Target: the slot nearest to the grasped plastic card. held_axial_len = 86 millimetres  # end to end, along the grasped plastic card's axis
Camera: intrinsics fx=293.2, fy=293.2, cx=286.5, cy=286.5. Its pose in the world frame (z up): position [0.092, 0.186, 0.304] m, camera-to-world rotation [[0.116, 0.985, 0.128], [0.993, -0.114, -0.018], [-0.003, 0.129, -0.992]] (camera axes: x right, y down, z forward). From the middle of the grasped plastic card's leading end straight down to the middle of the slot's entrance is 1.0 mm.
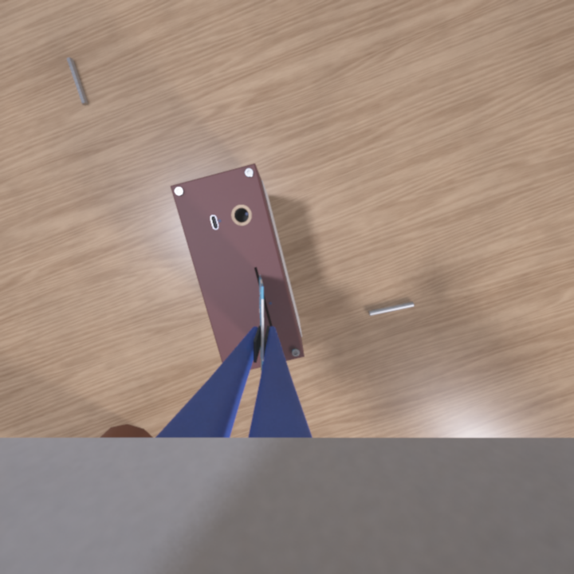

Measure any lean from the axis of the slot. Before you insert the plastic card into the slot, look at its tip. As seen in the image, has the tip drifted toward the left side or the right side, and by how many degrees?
The left side, 6.1 degrees

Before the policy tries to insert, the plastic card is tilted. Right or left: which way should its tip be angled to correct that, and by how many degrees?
Right, 6.1 degrees

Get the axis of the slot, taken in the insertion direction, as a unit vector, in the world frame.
[0.00, 0.00, -1.00]

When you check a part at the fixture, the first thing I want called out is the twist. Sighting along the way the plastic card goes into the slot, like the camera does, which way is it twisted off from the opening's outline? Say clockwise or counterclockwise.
clockwise
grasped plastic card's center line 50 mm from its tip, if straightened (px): x=251, y=332
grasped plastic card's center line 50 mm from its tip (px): x=261, y=329

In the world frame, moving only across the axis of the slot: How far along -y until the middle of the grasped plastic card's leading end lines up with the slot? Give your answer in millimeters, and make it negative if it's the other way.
-4
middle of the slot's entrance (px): x=265, y=304
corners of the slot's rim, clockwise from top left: x=254, y=268, x=256, y=267, x=276, y=339, x=273, y=340
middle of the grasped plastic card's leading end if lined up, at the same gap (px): x=265, y=304
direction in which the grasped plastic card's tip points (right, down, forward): [-0.10, -0.10, 0.99]
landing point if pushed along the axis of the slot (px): x=260, y=312

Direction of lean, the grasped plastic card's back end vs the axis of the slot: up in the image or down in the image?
up

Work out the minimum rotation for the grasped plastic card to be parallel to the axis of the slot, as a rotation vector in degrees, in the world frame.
[6, 1, 0]
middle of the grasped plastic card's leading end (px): x=260, y=312

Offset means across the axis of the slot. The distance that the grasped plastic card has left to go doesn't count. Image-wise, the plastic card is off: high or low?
Low

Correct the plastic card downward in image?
No

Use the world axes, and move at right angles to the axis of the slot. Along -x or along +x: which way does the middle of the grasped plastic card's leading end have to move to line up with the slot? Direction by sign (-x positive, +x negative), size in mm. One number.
5

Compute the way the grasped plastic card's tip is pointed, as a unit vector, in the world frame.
[0.02, -0.11, -0.99]
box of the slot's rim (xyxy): [254, 267, 276, 340]
